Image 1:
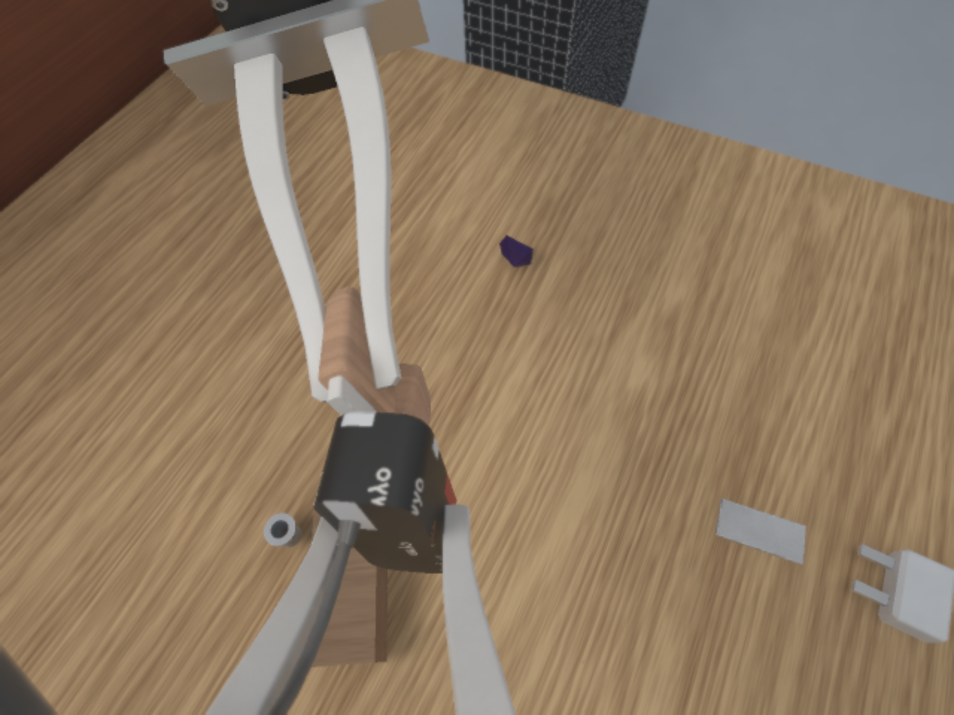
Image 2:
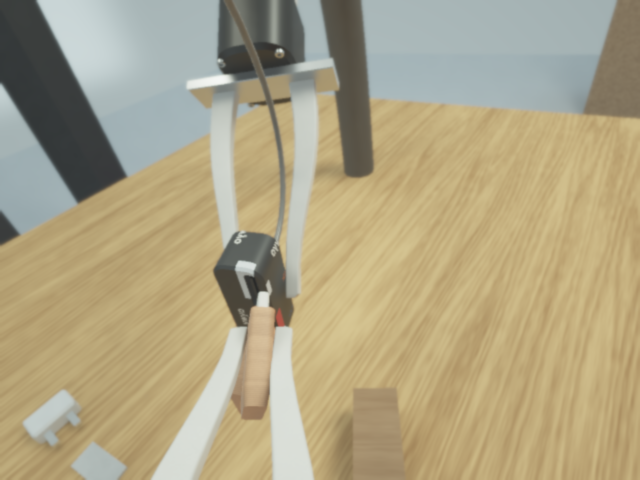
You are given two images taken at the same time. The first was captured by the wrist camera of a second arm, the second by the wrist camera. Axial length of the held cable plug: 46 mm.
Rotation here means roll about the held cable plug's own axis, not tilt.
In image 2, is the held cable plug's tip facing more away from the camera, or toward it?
away

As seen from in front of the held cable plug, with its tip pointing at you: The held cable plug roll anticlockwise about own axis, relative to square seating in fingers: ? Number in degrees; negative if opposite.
11

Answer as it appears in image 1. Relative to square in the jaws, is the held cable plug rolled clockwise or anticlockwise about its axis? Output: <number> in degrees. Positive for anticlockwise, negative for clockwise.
11

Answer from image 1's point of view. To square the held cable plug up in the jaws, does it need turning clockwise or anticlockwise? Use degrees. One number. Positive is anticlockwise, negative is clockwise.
-11

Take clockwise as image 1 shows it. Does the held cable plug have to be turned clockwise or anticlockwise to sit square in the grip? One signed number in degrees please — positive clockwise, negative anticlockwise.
11
